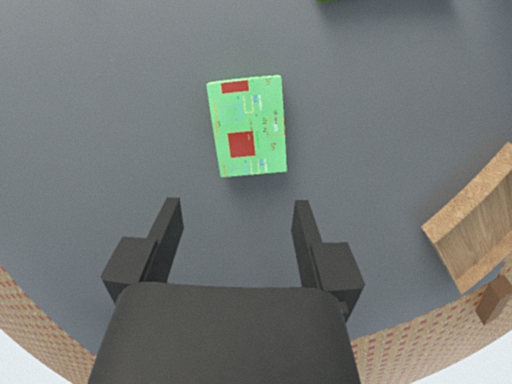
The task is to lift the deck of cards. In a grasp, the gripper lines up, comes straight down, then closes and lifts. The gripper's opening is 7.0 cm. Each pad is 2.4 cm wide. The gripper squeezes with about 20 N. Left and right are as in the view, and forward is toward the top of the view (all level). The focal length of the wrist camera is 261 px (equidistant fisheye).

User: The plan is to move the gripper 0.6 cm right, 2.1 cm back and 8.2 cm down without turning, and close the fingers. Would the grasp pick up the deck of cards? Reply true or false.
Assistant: false

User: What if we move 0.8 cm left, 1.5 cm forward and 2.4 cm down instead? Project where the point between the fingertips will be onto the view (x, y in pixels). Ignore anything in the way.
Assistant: [225, 175]

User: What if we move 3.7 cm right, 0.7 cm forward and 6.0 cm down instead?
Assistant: [286, 164]

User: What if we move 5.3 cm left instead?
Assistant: [156, 213]

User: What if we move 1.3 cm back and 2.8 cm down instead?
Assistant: [239, 207]
